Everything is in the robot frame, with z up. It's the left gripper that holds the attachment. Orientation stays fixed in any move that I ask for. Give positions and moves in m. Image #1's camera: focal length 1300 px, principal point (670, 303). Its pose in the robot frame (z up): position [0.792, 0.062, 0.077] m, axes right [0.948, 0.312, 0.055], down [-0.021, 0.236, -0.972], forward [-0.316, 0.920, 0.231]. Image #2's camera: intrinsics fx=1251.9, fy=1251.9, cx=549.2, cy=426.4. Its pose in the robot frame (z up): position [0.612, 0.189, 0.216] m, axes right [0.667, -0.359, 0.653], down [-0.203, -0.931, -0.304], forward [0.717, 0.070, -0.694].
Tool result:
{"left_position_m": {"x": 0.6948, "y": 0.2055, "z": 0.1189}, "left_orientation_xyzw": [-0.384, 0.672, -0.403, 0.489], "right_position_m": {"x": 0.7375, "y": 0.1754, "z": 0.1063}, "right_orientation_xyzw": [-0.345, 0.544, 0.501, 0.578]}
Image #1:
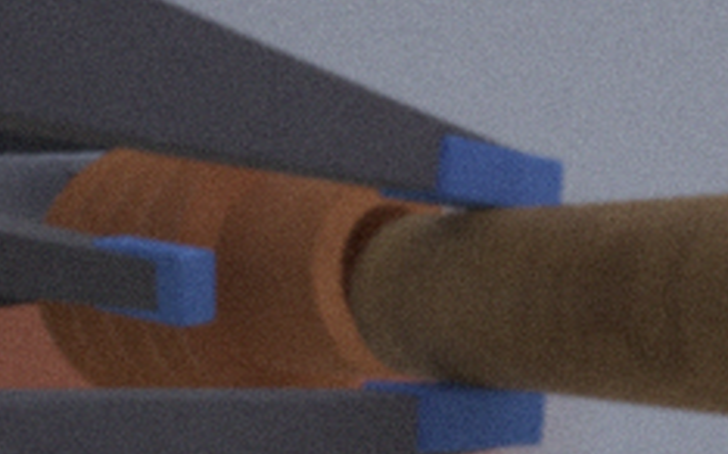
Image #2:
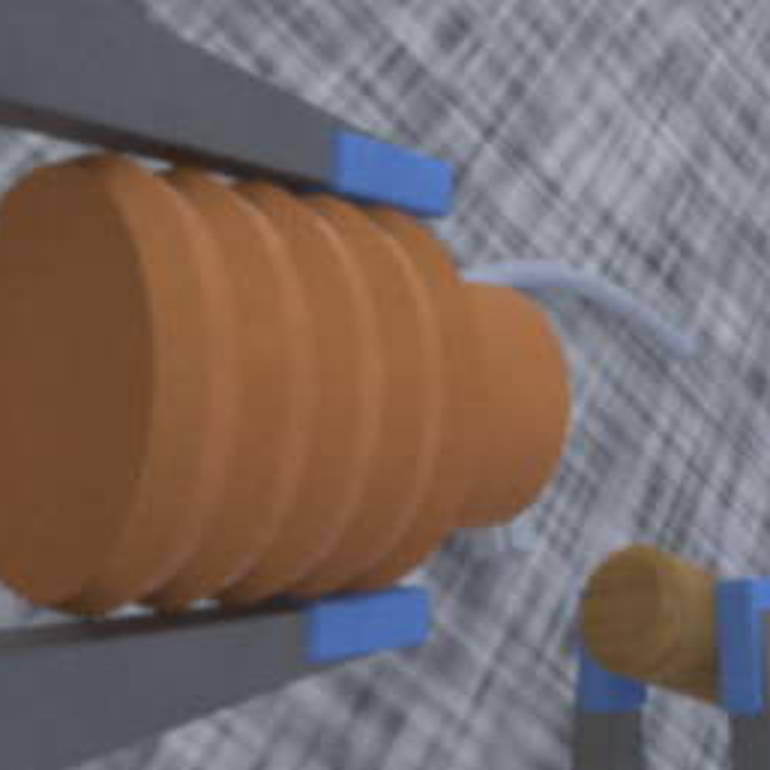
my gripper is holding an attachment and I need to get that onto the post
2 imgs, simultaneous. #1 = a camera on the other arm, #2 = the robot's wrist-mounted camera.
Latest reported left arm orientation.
[-0.384, 0.672, -0.403, 0.489]
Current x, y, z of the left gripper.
{"x": 0.6948, "y": 0.2055, "z": 0.1189}
